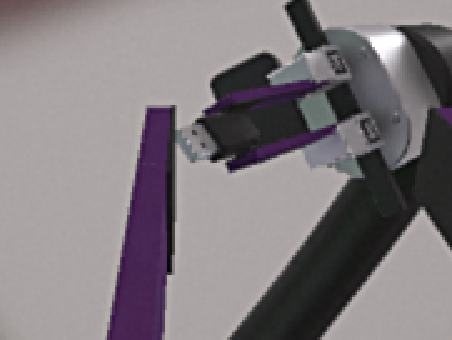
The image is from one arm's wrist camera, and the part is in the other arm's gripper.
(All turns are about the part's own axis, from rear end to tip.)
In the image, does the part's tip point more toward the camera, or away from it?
Toward

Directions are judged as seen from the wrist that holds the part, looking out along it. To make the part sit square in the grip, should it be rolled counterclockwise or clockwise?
Counterclockwise

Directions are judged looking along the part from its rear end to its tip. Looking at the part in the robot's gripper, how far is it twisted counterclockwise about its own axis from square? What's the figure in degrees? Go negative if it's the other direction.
-16
